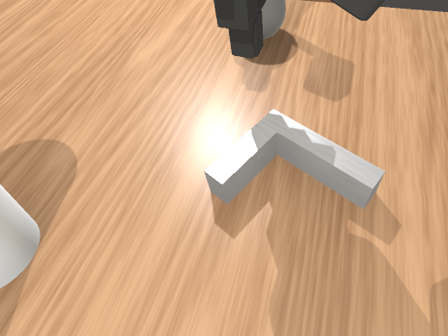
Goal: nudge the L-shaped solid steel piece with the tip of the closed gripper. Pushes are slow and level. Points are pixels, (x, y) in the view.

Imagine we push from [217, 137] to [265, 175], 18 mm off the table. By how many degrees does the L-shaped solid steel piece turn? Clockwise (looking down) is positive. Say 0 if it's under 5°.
-29
